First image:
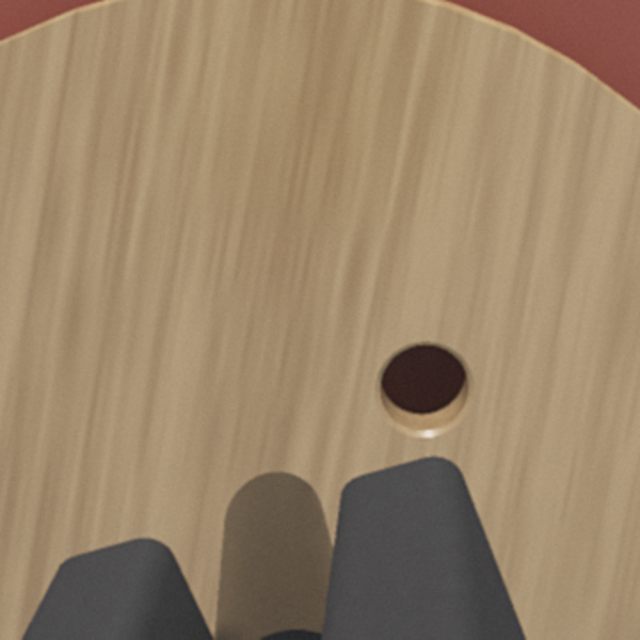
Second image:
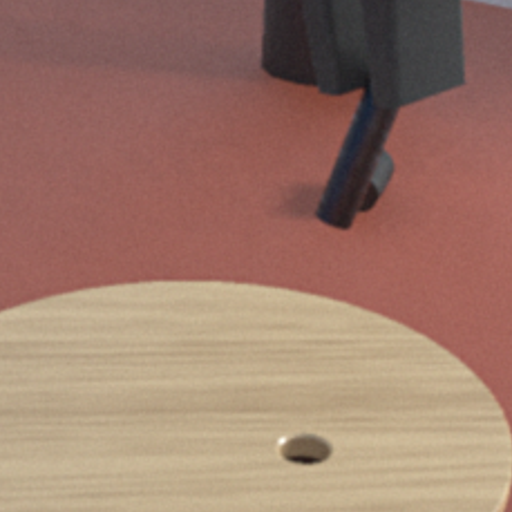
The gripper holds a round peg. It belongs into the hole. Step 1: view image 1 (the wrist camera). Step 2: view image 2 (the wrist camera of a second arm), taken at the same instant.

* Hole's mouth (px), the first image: [424, 389]
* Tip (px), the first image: [274, 524]
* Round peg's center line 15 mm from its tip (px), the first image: [278, 573]
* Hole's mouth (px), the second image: [304, 448]
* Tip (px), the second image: [333, 219]
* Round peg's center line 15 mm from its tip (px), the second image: [359, 155]
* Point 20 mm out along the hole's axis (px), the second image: [311, 364]
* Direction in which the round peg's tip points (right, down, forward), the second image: [-0.37, 0.86, 0.35]
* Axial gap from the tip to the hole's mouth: 45.2 mm
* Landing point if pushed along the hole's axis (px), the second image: [318, 409]
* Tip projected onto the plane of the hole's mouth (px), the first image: [304, 331]
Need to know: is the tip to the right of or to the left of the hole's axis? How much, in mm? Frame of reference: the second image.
2.2 mm right
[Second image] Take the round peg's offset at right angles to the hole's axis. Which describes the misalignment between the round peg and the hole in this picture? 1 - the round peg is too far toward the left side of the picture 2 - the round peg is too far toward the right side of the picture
2
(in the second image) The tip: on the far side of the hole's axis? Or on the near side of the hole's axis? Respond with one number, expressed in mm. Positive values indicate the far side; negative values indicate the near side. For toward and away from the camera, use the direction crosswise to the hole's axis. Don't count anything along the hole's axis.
16.1
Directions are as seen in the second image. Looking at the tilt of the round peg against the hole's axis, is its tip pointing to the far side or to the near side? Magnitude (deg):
0 deg
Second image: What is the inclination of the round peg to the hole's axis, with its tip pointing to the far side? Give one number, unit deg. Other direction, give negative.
0
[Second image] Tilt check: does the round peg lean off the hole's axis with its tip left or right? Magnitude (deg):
16 deg left
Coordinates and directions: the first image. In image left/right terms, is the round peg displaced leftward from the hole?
Yes
